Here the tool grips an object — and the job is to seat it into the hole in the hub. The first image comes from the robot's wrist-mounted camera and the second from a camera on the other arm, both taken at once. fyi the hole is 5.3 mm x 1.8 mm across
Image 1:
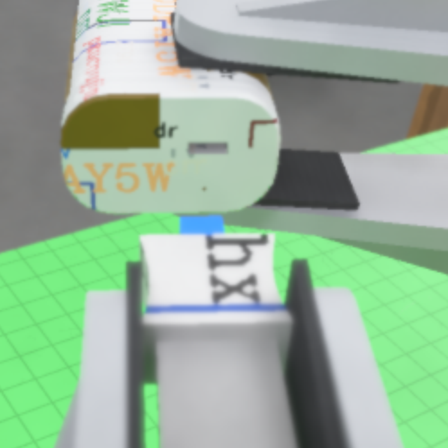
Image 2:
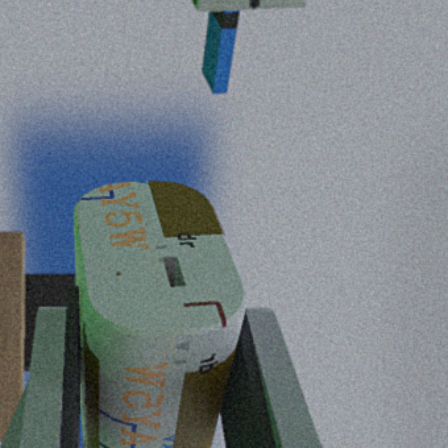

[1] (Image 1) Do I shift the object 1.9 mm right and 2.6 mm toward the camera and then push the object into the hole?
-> No. That move goes the wrong way. Shift the object 1.9 mm right and 2.6 mm away from the camera. Then guide it straight in.
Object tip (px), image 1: (200, 220)
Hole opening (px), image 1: (207, 148)
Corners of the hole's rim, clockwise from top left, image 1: (188, 142), (227, 142), (227, 154), (187, 154)
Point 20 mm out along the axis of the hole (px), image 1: (219, 237)
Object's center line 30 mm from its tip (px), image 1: (222, 416)
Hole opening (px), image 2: (173, 271)
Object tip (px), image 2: (213, 82)
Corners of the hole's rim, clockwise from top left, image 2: (162, 257), (177, 256), (186, 286), (170, 287)
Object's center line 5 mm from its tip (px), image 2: (222, 22)
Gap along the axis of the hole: 19.8 mm
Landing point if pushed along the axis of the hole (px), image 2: (189, 257)
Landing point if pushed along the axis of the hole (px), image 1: (191, 133)

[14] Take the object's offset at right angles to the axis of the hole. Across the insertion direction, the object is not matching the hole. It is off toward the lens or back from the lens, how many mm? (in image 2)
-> Back from the lens, 2.8 mm.

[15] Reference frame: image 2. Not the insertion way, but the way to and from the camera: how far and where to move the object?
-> 2.8 mm closer to the camera
